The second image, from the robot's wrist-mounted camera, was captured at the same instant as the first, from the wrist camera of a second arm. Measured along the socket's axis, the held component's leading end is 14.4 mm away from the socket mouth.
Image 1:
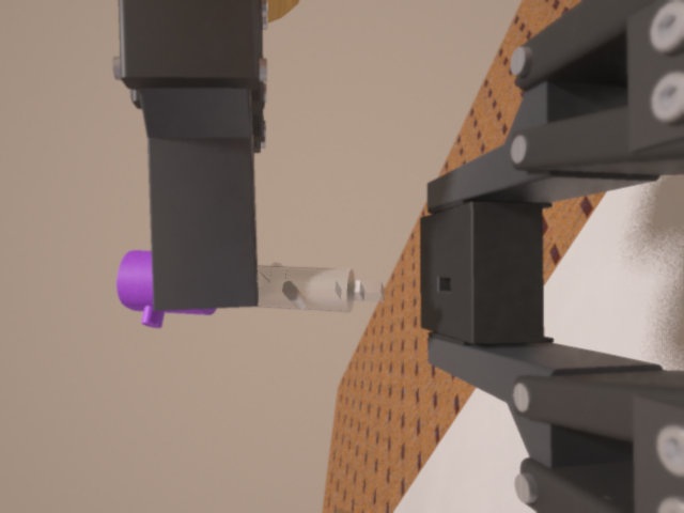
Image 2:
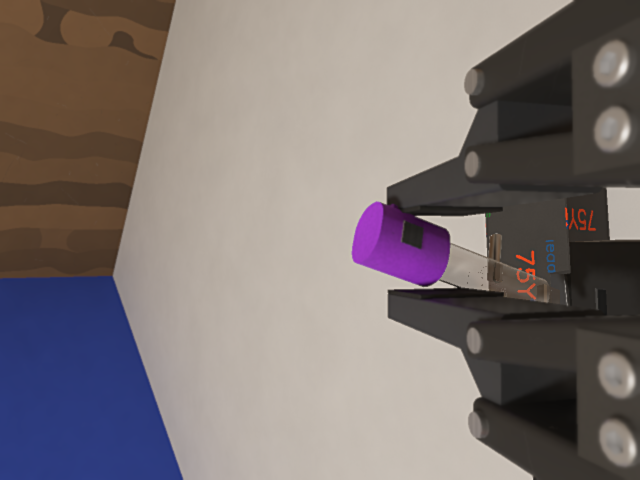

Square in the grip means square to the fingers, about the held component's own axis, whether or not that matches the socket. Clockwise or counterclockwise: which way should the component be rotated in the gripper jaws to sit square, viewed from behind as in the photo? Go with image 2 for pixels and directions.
Clockwise
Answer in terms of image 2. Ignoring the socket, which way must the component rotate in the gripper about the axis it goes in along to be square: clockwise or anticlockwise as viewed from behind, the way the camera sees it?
clockwise
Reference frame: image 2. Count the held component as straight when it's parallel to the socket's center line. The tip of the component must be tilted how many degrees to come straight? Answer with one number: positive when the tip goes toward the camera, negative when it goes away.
+6°
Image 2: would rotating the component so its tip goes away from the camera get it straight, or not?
no
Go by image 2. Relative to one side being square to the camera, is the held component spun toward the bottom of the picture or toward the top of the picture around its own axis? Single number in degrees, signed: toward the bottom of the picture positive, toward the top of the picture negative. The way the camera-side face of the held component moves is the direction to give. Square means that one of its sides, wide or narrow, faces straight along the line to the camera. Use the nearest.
-28
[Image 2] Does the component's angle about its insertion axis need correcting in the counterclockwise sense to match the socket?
No.
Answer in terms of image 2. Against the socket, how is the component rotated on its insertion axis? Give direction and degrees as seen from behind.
Anticlockwise 18°
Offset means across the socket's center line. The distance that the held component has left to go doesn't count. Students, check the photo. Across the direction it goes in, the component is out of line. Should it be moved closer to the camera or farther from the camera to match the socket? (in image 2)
Closer
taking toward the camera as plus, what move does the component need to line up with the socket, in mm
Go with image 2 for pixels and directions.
+1.5 mm
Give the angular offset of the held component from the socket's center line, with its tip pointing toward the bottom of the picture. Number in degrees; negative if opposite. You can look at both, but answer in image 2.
21
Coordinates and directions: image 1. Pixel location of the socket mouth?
(443, 284)
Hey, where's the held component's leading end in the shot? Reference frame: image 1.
(383, 292)
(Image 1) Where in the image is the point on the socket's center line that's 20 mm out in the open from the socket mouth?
(360, 285)
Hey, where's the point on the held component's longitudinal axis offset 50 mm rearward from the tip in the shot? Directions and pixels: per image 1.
(182, 283)
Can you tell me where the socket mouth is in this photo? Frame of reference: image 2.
(601, 303)
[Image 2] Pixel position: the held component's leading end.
(556, 303)
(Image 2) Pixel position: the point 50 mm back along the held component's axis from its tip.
(409, 248)
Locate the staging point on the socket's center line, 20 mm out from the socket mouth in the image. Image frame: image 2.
(544, 309)
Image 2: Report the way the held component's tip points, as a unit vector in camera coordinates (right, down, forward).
[0.89, 0.32, 0.32]
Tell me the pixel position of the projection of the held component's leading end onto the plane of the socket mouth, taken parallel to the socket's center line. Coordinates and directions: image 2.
(596, 300)
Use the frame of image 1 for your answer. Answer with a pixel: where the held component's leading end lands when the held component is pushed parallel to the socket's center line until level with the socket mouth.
(442, 291)
